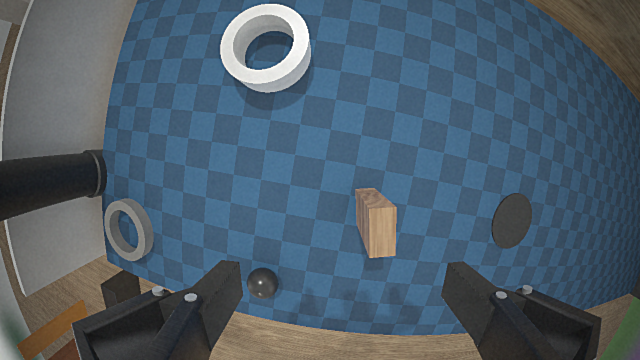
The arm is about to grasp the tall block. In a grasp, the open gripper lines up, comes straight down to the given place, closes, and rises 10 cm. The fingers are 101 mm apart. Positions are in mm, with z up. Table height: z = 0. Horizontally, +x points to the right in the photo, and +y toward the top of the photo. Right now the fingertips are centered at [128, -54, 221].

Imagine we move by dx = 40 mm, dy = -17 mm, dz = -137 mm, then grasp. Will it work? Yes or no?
Yes
